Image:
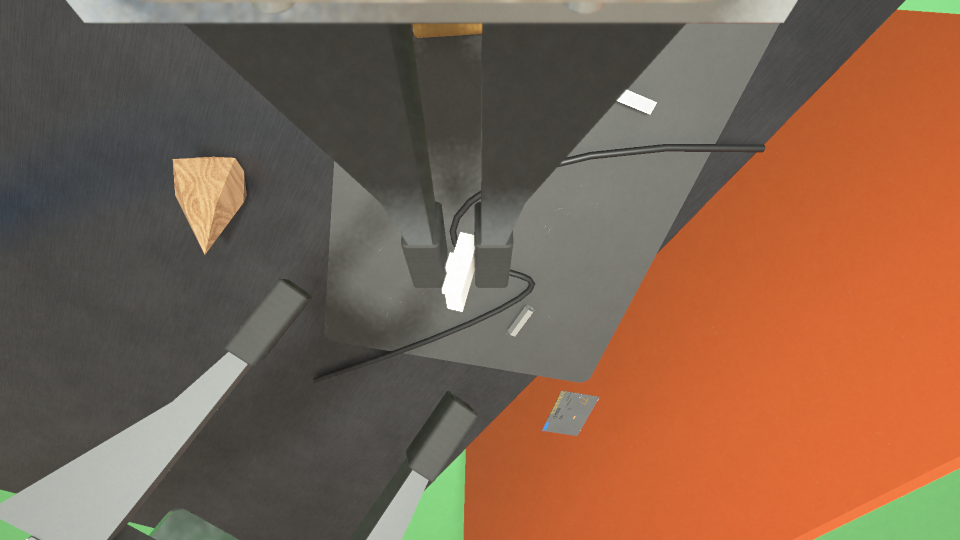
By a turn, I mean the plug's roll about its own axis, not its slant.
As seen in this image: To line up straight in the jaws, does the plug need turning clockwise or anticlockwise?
Anticlockwise
